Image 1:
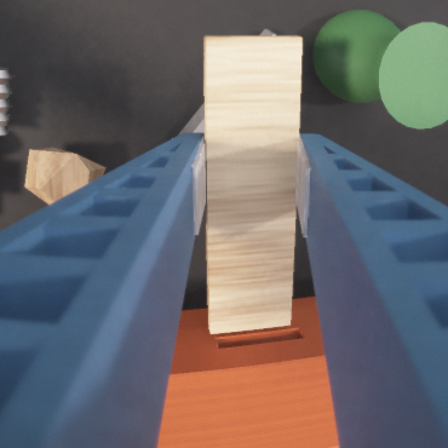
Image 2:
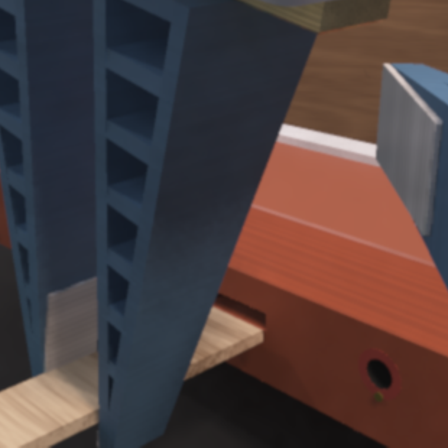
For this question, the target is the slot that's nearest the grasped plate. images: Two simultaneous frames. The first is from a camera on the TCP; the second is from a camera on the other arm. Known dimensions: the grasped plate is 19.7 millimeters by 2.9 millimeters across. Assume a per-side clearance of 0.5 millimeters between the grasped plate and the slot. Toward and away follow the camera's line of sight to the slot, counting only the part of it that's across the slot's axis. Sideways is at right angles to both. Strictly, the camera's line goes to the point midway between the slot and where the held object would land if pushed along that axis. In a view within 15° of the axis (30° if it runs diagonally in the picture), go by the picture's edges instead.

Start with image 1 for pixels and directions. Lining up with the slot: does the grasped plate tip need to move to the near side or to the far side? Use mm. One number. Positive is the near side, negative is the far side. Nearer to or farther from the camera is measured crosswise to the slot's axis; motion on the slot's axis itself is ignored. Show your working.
Image 1: tip at (249, 327), slot at (259, 338)
Image 2: tip at (234, 321), slot at (234, 308)
Let g be the gap along the axis, d the offset away from image 1's camera, and s the offset to the right in image 1
s ≈ -2.5 mm
In image 1 it looks 2.6 mm out along the axis: 0.81 g + 0.58 d + 0.01 s = 2.6
In image 2 it looks 2.9 mm across the axis (down is positive): 0.68 d - 0.73 s = 2.9
Solving: g = 2.1 mm, d = 1.6 mm
Final answer: 1.6
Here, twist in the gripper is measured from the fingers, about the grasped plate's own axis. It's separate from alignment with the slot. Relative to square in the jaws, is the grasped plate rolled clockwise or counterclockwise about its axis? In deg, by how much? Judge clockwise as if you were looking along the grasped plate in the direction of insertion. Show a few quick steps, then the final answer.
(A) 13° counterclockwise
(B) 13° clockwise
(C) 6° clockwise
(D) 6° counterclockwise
Across its tip, its midline runs from (209, 331) to (288, 322)
Square in the fingers, that would run from (209, 326) to (290, 327)
So it's rolled about 13° counterclockwise
Final answer: A
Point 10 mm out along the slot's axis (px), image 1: (260, 303)
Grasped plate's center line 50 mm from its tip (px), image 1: (252, 125)
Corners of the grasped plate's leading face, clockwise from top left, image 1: (208, 327), (287, 319), (290, 325), (210, 334)
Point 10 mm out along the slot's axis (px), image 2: (203, 321)
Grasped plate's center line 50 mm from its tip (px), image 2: (58, 402)
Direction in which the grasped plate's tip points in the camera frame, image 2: [0.76, -0.19, 0.62]
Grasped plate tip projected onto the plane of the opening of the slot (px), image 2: (240, 318)
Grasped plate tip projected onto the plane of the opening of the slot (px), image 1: (249, 334)
